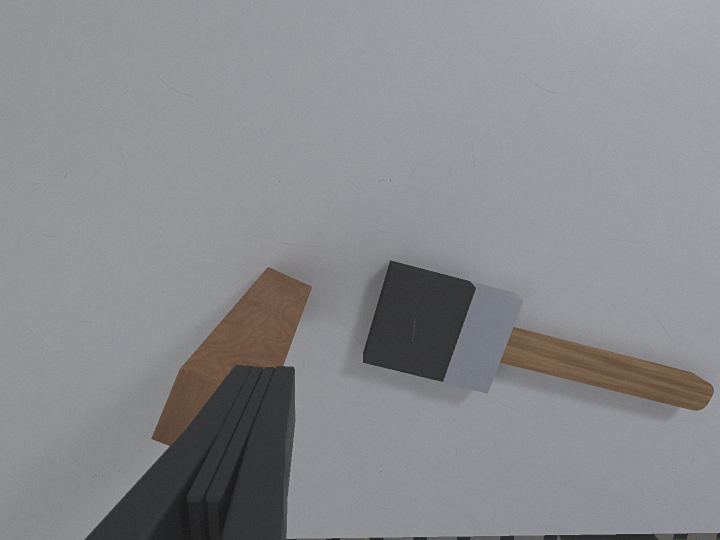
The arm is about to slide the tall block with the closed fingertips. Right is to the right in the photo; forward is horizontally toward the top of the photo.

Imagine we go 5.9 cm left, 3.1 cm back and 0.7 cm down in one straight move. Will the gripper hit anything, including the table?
No
